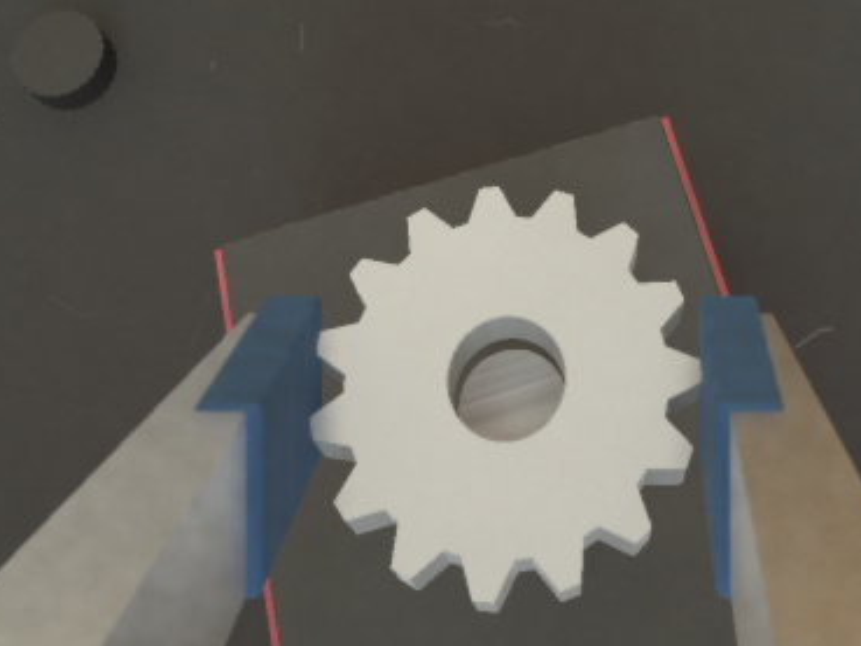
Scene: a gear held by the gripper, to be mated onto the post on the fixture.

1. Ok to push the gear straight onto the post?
Yes. It's lined up and straight, so slide it straight on.
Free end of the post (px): x=513, y=406
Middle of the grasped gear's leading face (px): x=510, y=397
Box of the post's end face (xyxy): [459, 349, 567, 465]
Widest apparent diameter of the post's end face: 117 px
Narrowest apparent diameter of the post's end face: 107 px
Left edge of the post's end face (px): x=458, y=406
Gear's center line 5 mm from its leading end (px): x=508, y=387
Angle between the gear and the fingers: 35 degrees
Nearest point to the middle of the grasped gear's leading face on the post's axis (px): x=511, y=398
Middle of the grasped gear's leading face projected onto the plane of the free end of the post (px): x=512, y=405
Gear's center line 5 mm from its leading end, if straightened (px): x=507, y=387
